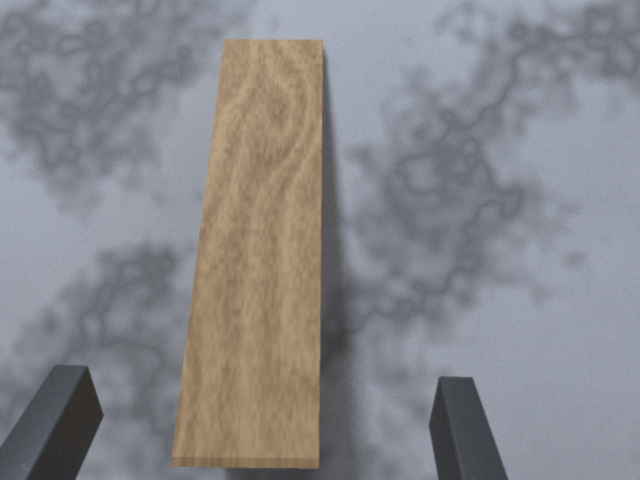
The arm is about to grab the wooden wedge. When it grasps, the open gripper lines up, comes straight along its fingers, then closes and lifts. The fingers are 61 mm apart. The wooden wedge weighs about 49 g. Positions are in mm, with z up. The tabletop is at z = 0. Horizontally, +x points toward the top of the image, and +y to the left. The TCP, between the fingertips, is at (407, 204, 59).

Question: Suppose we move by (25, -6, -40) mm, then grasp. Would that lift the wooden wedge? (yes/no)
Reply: yes
